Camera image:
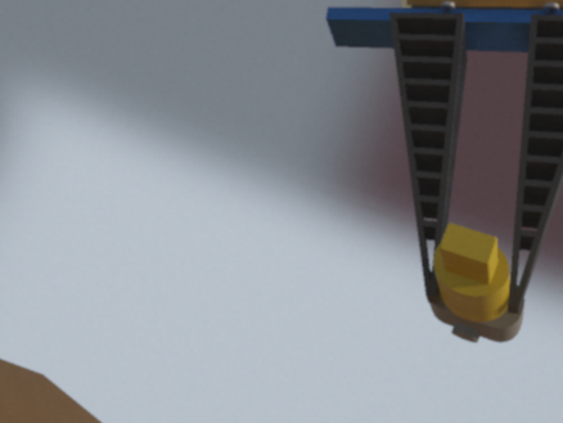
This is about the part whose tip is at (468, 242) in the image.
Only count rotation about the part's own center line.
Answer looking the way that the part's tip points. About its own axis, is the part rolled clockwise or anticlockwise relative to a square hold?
Anticlockwise
